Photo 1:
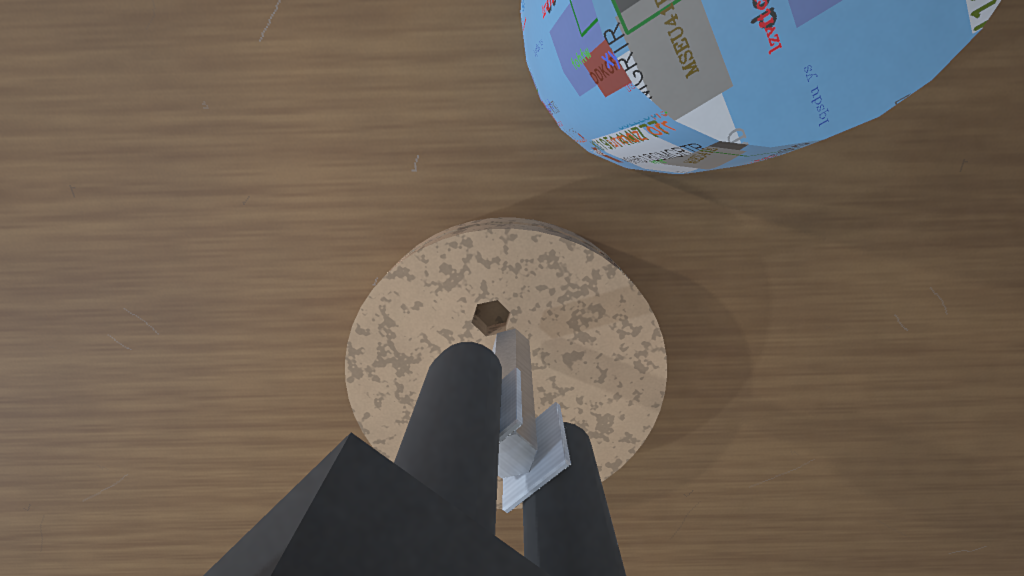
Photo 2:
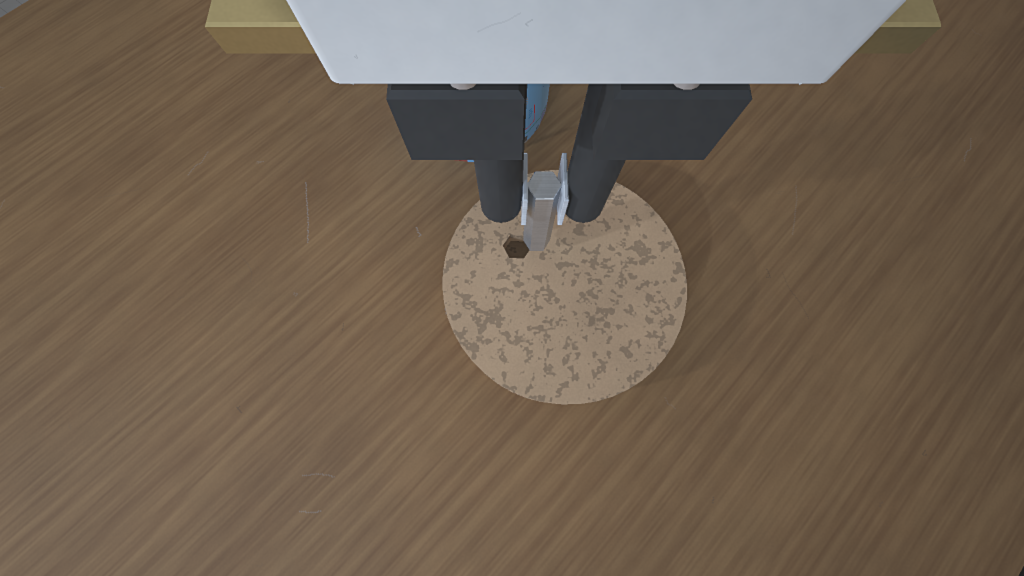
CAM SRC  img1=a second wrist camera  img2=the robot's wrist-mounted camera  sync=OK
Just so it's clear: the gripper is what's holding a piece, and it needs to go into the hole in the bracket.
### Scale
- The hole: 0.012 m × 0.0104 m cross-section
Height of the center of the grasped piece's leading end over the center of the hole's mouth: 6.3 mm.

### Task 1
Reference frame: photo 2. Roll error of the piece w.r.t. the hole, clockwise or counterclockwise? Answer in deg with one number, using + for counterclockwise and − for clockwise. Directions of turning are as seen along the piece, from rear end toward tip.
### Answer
+3
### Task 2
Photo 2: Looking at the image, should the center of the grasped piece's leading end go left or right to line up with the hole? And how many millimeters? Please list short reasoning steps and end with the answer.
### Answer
Tip at (536, 240), hole at (517, 246)
Gap along the axis ≈ 6.3 mm
Pushed straight in, it lands at (535, 245)
Its miss has a component of 18.4 px right
Scale that way ≈ 2.43 px/mm
Offset = 18.4 / 2.43 = 7.6 mm
=> Left, 7.6 mm
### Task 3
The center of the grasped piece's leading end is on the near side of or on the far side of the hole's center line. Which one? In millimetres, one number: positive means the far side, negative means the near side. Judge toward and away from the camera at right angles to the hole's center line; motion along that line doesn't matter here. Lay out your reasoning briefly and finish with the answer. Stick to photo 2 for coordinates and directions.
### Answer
Photo 2: tip at (536, 240), hole at (517, 246)
Photo 1: tip at (510, 344), hole at (491, 318)
Let g be the gap along the axis, d the offset away from photo 2's camera, and s the offset to the right in photo 2
s ≈ 7.6 mm
In photo 2 it looks 2.7 mm out along the axis: 0.36 g + 0.93 d - 0.06 s = 2.7
In photo 1 it looks 6.6 mm out along the axis: 0.4 g - 0.67 d + 0.62 s = 6.6
Solving: g = 6.3 mm, d = 1.0 mm
=> +1.0
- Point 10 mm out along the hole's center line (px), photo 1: (489, 333)
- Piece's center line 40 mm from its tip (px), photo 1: (509, 444)
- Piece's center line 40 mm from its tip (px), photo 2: (543, 190)
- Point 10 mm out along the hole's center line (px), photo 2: (517, 236)
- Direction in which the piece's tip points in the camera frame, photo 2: [0.01, 0.26, 0.96]
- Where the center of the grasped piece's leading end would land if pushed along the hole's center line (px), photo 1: (510, 334)
